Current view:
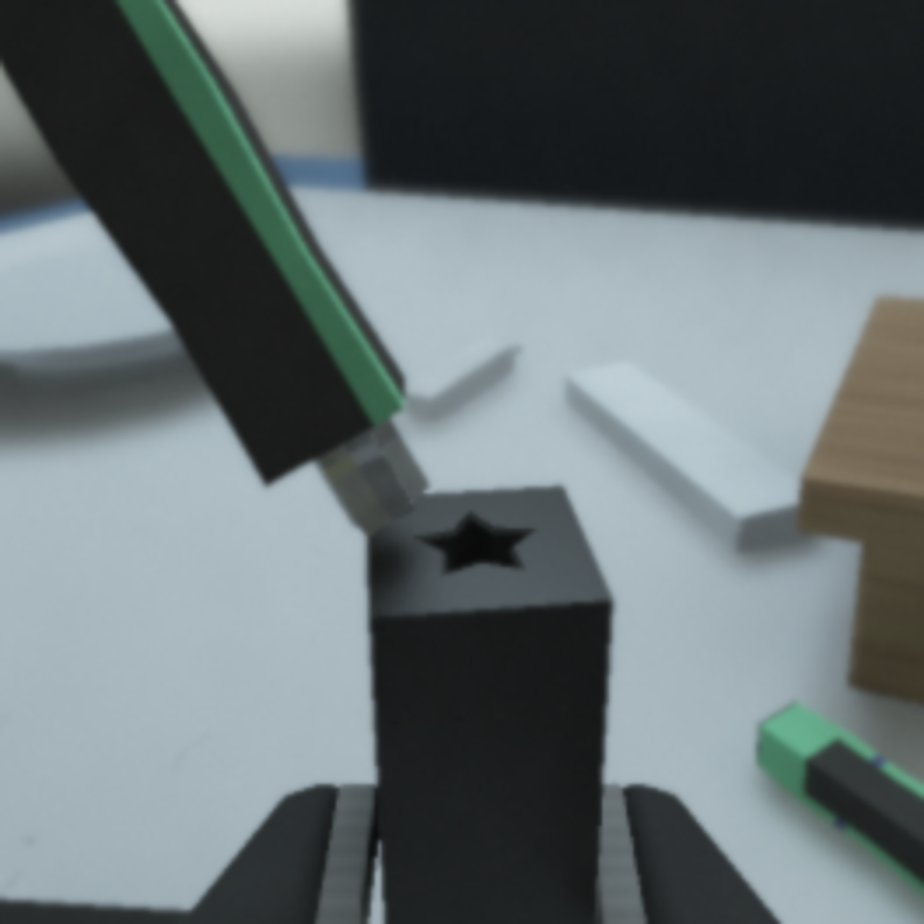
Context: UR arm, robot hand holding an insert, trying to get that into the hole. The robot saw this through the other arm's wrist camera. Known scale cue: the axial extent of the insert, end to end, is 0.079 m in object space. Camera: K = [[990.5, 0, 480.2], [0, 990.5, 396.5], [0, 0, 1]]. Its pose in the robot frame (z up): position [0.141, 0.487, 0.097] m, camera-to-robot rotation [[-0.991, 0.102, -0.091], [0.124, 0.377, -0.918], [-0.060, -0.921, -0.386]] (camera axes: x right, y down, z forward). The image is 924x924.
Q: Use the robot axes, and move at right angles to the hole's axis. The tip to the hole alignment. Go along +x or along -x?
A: -x
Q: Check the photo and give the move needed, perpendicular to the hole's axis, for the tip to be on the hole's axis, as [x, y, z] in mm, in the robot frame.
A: [-4.2, 0.8, -0.2]
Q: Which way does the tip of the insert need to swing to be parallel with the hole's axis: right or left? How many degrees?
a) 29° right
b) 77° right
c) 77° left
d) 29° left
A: d
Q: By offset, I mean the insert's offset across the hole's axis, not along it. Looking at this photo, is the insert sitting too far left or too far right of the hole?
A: It's sitting too far left.
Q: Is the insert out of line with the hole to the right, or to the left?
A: left
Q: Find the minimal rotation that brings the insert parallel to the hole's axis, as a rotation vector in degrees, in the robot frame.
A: [-11, -28, -1]
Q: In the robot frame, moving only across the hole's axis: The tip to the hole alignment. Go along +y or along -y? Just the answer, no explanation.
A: +y
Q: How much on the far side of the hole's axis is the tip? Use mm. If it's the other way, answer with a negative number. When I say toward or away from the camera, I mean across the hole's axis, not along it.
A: 0.5
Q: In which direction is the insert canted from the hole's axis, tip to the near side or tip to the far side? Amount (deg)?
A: near side, 10°
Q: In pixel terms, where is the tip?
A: (392, 512)
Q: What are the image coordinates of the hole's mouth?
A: (477, 543)
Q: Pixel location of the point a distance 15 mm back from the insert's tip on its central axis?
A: (230, 248)
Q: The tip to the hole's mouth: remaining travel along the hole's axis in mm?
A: 1.6 mm
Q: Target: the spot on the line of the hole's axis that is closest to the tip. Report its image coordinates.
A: (477, 514)
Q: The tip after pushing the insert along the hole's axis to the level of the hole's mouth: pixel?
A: (393, 540)
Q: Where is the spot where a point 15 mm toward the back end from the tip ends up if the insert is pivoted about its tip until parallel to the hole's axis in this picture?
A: (380, 213)
